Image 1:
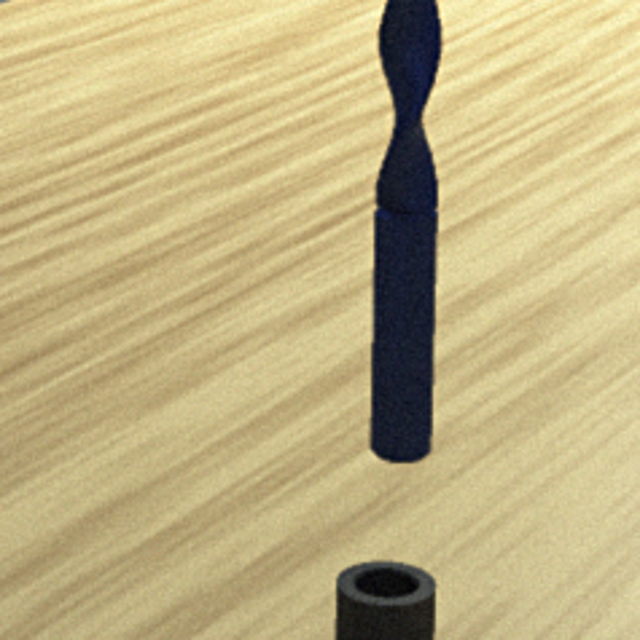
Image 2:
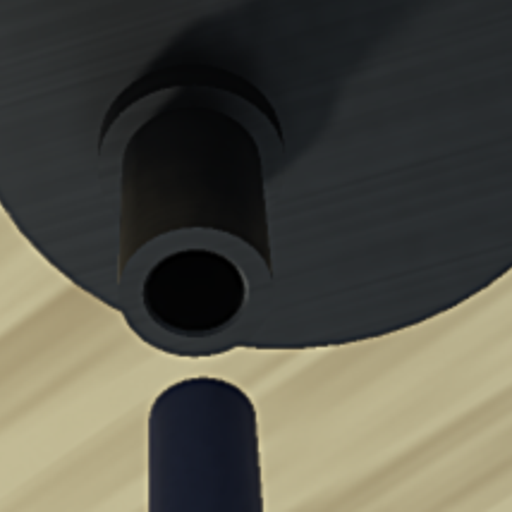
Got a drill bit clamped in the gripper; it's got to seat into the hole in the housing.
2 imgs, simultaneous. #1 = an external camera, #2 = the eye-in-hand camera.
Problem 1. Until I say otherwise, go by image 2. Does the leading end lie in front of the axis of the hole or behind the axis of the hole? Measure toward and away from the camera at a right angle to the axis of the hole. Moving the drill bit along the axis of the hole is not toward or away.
in front
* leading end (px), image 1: (400, 454)
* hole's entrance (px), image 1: (386, 582)
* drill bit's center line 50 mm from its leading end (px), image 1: (410, 21)
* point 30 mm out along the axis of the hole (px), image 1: (391, 341)
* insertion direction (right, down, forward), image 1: [0.02, 0.96, 0.29]
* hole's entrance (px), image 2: (195, 293)
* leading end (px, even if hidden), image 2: (202, 413)
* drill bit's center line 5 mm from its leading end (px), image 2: (204, 467)
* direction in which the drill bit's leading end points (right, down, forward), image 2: [-0.01, -0.39, 0.92]
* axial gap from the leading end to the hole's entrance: 17.7 mm
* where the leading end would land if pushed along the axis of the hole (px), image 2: (196, 254)
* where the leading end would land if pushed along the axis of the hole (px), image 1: (397, 595)
